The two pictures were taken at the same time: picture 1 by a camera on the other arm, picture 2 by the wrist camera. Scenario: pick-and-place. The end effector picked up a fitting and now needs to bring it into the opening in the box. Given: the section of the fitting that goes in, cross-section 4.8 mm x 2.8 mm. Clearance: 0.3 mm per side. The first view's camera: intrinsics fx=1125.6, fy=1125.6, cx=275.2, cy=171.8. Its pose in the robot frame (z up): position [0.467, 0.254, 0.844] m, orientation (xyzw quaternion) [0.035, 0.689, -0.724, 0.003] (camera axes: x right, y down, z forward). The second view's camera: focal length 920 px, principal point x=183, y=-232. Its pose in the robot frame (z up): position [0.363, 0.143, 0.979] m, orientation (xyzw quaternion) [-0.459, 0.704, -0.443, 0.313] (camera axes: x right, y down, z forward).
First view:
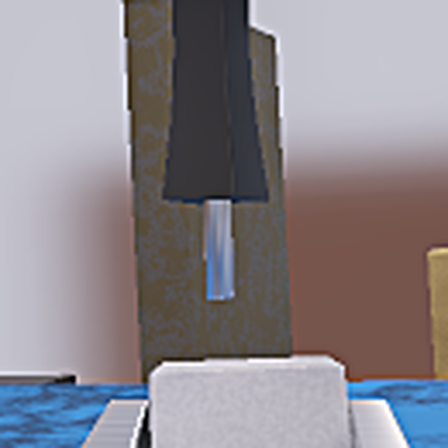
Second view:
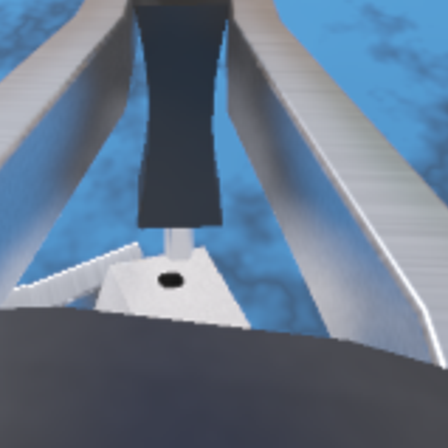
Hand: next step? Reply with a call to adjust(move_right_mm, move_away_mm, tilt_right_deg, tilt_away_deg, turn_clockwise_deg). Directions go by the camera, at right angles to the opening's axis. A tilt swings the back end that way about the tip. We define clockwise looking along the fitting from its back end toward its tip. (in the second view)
adjust(0.3, 3.8, 13, 12, -25)
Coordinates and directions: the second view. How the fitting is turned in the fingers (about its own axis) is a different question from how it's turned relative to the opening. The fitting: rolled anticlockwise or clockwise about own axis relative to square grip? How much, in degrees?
Can't tell exactly from this view: probably between 16° clockwise and 13° anticlockwise. A closer look or another angle would help.
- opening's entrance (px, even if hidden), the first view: x=203, y=374
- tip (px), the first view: x=220, y=298
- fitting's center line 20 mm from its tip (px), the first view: x=215, y=147
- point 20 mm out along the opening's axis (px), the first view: x=197, y=230
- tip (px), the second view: x=178, y=254
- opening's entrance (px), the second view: x=171, y=280
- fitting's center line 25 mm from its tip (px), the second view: x=179, y=148
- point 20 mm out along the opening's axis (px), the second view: x=203, y=192
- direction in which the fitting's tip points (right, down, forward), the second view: [-0.01, 0.91, 0.42]
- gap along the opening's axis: 9.3 mm
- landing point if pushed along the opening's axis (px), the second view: x=163, y=295
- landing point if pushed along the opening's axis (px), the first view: x=223, y=368
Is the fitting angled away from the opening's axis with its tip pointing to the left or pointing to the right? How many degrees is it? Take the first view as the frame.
1° left
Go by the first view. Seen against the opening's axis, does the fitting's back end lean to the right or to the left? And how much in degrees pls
1° right
